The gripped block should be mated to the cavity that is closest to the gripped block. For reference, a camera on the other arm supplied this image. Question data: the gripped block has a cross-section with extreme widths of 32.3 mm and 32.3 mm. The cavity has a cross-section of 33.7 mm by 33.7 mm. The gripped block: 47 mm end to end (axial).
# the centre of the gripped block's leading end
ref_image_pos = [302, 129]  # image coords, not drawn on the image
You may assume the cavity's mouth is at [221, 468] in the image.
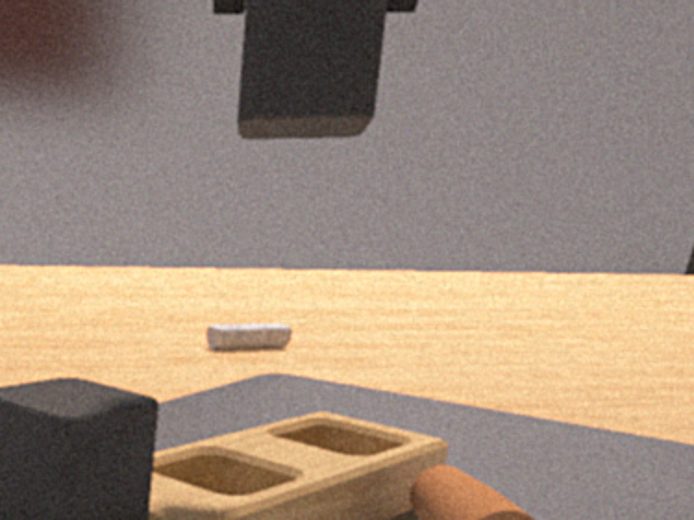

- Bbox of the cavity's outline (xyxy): [137, 445, 306, 496]
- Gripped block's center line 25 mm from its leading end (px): [312, 18]
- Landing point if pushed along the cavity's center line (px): [256, 460]
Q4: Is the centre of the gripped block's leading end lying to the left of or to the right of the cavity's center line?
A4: Right
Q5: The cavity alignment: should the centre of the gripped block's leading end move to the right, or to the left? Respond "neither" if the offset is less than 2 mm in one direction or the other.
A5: Left
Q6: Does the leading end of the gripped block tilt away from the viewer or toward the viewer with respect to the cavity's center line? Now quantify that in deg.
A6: Toward, 6°
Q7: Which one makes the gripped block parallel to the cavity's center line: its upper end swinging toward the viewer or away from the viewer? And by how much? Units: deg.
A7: Toward, 6°
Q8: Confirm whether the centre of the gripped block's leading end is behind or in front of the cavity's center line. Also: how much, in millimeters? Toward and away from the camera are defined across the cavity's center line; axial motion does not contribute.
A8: Behind, 11.9 mm
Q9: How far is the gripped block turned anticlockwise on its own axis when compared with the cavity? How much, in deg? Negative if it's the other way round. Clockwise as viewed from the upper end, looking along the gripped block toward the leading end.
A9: +35
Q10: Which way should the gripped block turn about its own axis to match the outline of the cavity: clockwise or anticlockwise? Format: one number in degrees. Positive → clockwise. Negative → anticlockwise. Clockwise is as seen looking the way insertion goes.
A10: +35
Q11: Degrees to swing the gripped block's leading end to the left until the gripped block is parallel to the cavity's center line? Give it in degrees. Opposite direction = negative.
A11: +2
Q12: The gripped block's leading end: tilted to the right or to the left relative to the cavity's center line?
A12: Right
